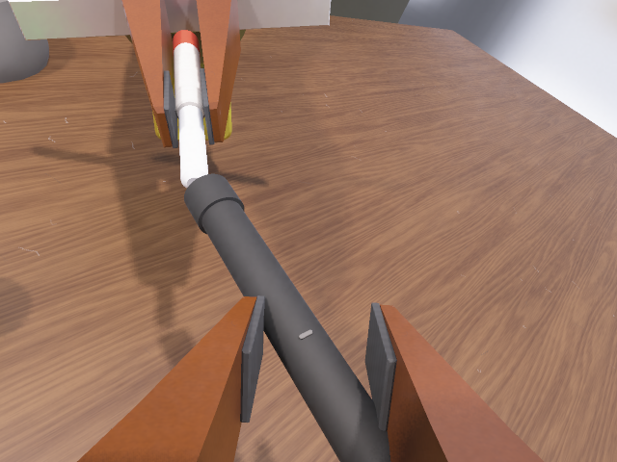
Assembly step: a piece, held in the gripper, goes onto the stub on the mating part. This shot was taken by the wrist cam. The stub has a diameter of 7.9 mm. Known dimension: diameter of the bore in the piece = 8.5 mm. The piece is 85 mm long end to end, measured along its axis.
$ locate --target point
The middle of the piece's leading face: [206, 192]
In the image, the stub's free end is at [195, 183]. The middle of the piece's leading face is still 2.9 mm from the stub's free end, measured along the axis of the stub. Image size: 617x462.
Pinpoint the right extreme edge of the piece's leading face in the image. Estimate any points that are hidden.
[228, 186]
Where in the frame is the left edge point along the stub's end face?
[186, 184]
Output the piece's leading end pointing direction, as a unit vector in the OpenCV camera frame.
[-0.51, -0.66, 0.55]
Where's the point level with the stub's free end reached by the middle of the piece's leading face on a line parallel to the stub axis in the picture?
[206, 185]
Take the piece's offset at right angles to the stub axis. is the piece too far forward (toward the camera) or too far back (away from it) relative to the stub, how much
too far back, 1.1 mm
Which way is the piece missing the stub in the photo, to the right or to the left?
It's missing it to the right.
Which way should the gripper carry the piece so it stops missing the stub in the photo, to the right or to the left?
It should carry it to the left.
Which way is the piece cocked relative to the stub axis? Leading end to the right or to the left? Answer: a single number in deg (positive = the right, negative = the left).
-18.7
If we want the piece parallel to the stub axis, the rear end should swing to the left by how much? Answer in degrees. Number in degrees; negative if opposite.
18.7
